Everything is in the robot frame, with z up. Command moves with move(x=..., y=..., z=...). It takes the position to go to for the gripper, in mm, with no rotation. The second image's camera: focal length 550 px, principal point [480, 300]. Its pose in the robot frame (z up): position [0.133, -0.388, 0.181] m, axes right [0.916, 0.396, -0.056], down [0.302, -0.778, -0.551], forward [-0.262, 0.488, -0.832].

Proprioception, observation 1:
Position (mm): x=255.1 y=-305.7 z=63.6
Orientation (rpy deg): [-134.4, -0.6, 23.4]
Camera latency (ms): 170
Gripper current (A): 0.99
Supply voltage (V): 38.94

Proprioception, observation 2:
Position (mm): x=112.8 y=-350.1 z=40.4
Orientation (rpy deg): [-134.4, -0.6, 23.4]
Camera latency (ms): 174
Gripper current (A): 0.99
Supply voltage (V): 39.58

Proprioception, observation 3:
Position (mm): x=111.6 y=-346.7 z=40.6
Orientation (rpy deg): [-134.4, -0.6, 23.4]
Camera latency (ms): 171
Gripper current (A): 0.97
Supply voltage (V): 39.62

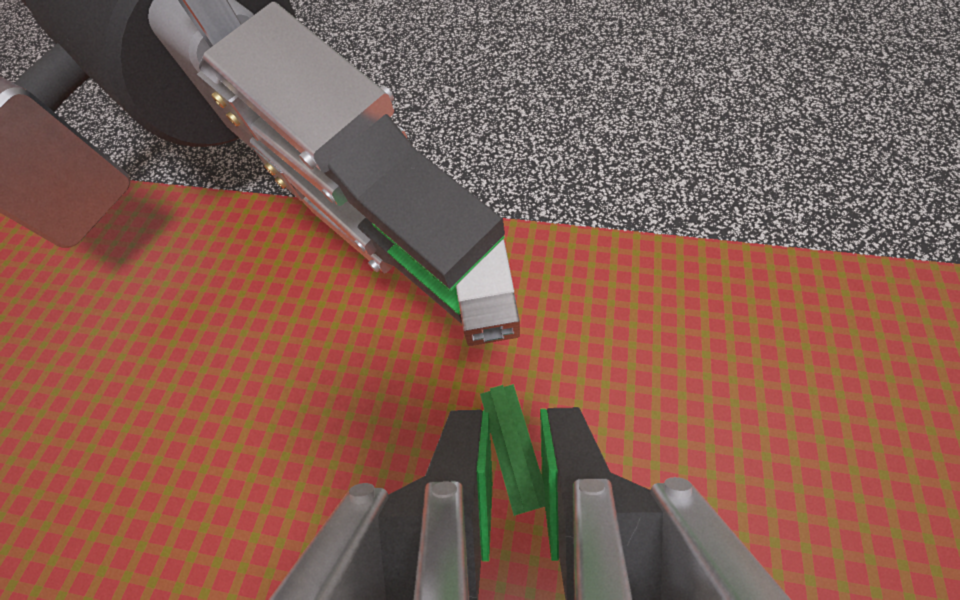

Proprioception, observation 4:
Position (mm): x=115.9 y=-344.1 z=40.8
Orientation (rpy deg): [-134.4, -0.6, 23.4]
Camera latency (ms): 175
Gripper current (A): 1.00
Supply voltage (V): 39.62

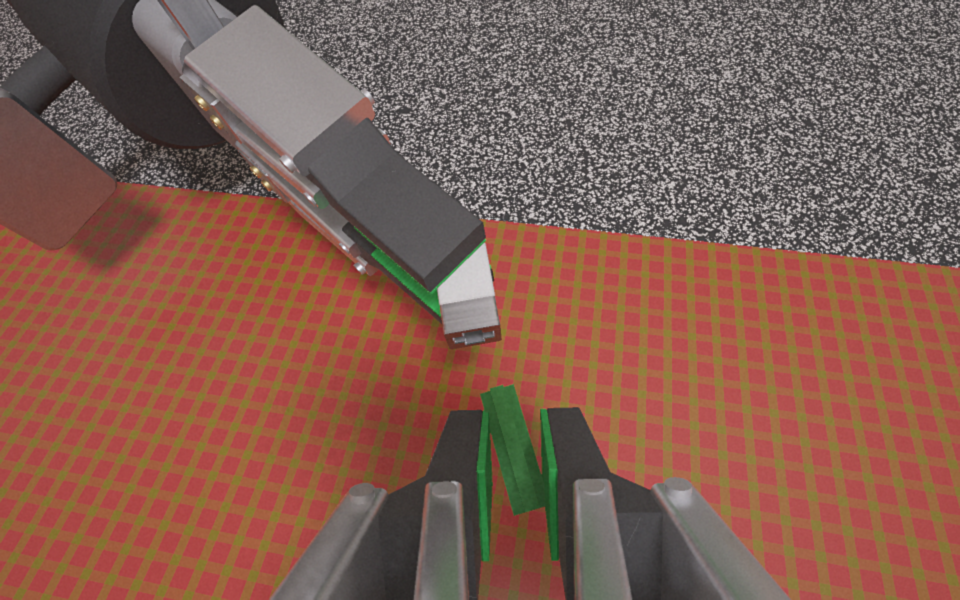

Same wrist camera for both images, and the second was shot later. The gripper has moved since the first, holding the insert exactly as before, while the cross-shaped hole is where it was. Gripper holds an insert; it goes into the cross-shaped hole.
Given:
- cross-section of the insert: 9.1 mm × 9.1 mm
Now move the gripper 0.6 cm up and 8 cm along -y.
move(x=115.9, y=-424.1, z=46.8)
